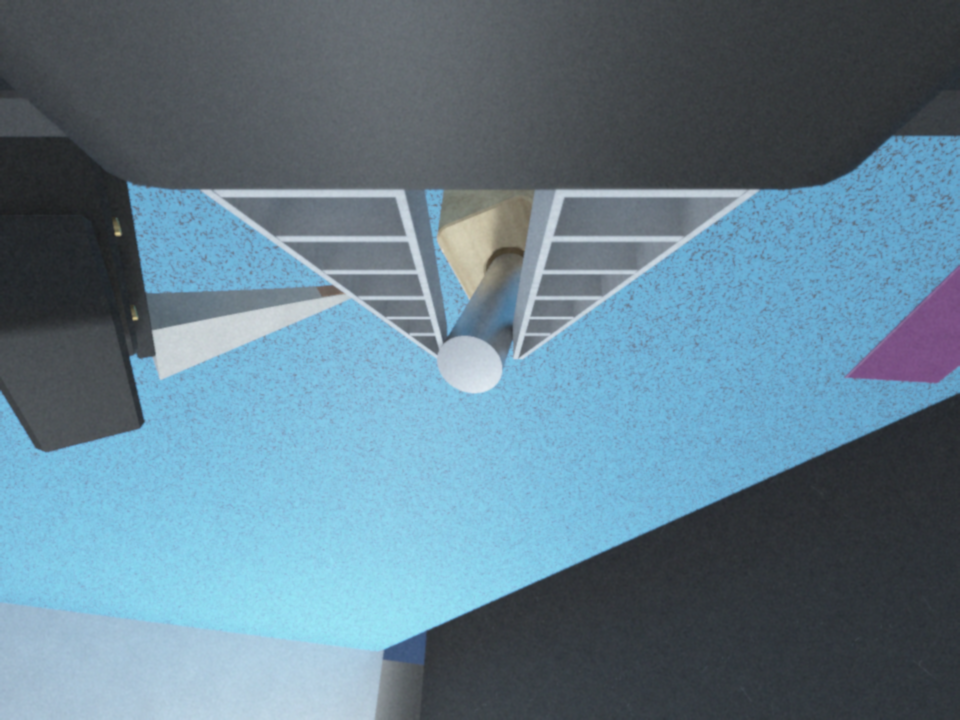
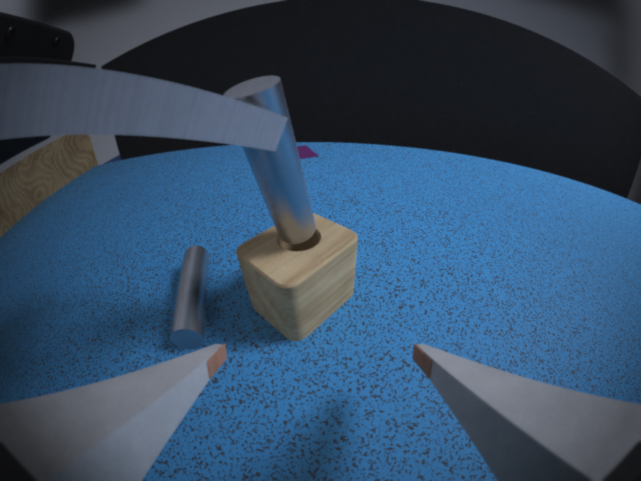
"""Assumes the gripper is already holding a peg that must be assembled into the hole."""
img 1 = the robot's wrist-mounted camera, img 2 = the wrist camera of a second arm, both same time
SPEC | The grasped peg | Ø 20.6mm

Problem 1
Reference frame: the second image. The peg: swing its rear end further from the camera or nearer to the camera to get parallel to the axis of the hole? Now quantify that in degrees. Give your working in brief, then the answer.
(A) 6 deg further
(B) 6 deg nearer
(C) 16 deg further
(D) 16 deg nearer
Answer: If it were straight, the peg would be seen about 57° from end-on
It's seen about 41° from end-on
Its rear end leans 57 - 41 = 16° nearer to the camera, so its tip points further from the camera
Answer: C

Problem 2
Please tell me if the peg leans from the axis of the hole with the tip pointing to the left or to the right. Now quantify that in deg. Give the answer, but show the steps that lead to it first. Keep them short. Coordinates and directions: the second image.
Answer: Tip at x=296, y=228
50 mm back along its center line: x=271, y=150
If it were straight, that would be at x=288, y=135
The difference has a component of 17.6 px to the left
At about 2.37 px/mm, that's 17.6 / 2.37 = 7.4 mm
Its rear end leans asin(7.4 / 50) = 9° that way, so its tip points to the right
Answer: Right, 9 deg
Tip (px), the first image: x=510, y=275
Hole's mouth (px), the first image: x=509, y=269
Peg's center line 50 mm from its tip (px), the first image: x=488, y=324
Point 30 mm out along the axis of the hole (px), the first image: x=512, y=309
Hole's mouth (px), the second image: x=298, y=237
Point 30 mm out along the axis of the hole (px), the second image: x=294, y=187
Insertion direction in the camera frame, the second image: [0.03, 0.80, 0.60]
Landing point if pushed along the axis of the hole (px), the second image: x=297, y=237
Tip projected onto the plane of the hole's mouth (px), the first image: x=510, y=268

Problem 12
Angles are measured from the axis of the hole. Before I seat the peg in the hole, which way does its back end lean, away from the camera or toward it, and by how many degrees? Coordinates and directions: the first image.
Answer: Toward the camera, by 15 degrees.

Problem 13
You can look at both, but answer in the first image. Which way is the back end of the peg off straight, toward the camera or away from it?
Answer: Toward the camera, by 15°.
